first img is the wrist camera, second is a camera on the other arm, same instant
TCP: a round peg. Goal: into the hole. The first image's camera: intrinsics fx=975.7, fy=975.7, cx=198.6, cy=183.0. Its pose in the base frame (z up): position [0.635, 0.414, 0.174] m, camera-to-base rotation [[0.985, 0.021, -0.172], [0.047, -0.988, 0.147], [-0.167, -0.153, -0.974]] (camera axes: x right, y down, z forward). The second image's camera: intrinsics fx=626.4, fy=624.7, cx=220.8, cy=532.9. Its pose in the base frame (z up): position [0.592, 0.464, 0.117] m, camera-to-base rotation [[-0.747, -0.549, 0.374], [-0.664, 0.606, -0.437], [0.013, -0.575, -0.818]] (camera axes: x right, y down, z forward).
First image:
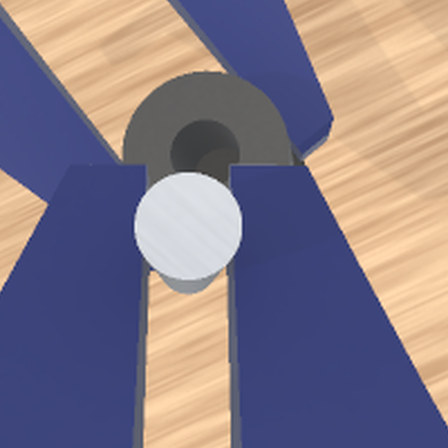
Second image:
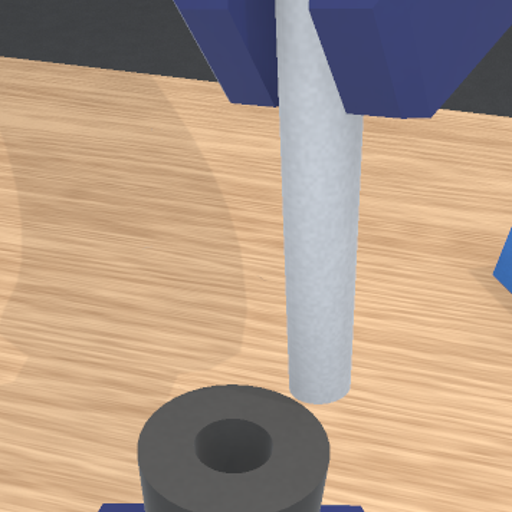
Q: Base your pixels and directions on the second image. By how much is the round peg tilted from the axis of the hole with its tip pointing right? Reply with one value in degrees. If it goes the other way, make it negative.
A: +7

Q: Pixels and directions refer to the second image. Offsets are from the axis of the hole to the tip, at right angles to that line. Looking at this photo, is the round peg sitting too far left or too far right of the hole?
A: It's sitting too far right.

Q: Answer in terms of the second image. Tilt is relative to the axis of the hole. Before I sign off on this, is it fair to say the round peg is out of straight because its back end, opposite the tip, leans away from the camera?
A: Yes

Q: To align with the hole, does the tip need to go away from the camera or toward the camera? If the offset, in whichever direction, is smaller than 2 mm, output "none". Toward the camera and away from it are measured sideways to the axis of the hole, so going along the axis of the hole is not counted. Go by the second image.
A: toward

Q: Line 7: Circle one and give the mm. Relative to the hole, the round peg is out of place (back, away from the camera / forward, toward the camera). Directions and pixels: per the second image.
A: Back, away from the camera, 9 mm
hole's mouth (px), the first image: [205, 154]
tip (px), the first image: [188, 264]
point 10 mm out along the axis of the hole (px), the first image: [193, 139]
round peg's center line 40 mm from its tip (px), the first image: [188, 235]
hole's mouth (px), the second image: [233, 445]
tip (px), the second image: [319, 386]
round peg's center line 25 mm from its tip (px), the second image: [321, 93]
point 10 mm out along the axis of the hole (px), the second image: [235, 354]
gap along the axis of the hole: 1 mm
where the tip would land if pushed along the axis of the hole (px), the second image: [318, 390]
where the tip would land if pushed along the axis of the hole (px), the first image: [188, 265]
